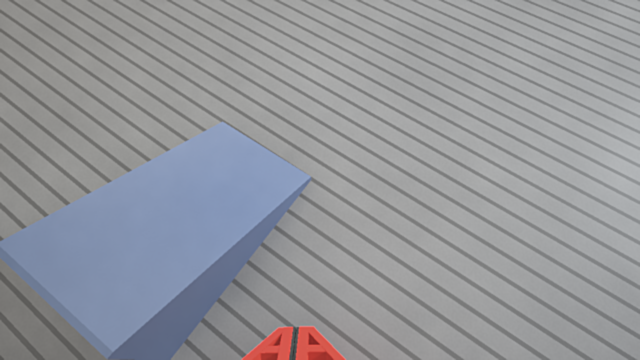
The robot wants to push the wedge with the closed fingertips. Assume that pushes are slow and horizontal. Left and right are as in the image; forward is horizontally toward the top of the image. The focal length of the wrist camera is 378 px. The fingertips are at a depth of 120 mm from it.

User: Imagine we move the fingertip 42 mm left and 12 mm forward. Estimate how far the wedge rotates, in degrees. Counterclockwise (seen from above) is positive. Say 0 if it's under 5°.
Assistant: -16

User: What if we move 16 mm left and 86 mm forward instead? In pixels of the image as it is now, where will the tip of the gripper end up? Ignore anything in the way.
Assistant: [264, 117]
